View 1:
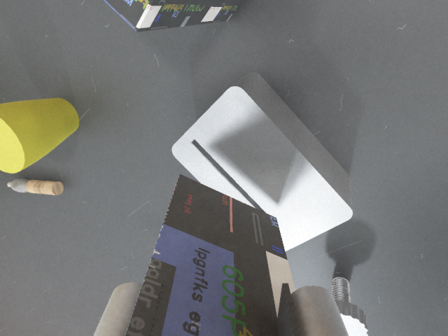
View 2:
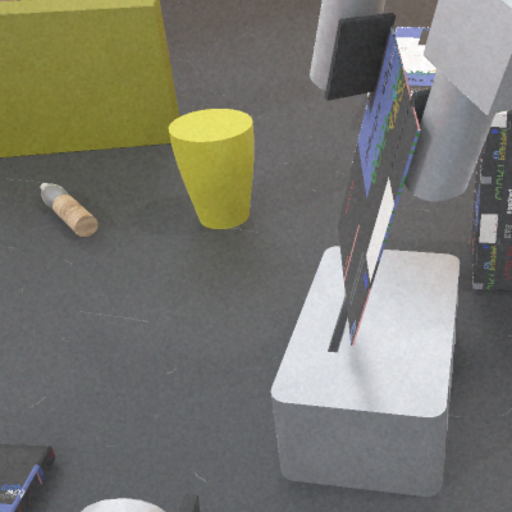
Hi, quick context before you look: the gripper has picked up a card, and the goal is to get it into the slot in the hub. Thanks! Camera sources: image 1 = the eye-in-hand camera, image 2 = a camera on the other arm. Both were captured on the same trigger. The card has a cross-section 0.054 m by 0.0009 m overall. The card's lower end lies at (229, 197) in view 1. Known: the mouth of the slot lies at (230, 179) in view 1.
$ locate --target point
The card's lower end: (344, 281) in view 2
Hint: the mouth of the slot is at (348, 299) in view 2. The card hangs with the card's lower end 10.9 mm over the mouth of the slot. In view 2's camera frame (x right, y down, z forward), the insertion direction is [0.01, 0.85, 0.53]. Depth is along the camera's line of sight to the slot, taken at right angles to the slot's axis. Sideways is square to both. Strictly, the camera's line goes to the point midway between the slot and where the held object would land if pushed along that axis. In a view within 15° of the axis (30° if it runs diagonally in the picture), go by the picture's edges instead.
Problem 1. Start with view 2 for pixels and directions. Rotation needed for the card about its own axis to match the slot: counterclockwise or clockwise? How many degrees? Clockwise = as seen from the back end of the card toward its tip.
Clockwise, 17°
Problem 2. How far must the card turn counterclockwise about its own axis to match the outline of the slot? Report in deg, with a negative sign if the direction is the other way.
-17
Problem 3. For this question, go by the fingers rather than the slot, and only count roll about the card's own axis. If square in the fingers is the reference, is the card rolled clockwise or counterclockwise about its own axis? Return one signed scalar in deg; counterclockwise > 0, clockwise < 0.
-26
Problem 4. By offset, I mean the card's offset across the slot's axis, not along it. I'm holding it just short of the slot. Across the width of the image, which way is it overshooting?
To the left.
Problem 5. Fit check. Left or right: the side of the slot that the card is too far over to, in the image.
Left
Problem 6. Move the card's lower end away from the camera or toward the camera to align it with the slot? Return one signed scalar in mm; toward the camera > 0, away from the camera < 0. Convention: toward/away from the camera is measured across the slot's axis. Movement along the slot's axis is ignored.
-4.2
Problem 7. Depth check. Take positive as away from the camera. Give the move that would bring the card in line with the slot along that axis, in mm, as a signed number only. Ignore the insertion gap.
+4.2
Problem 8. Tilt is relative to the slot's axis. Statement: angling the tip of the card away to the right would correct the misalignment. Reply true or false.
true
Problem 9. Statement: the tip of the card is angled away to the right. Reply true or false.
false
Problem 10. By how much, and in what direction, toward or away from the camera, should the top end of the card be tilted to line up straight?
13° away from the camera
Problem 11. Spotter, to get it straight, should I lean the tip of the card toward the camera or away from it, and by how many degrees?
Toward the camera, 13°
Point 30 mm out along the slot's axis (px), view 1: (210, 213)
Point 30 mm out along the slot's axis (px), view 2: (345, 228)
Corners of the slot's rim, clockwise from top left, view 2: (358, 255), (365, 256), (337, 351), (328, 350)
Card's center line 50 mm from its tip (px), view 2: (374, 171)
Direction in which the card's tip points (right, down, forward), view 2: [-0.21, 0.70, 0.68]
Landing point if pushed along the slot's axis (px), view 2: (346, 306)
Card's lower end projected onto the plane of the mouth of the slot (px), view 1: (235, 185)
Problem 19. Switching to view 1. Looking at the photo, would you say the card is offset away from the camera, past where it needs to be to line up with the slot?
Yes
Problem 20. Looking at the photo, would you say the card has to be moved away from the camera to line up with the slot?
No
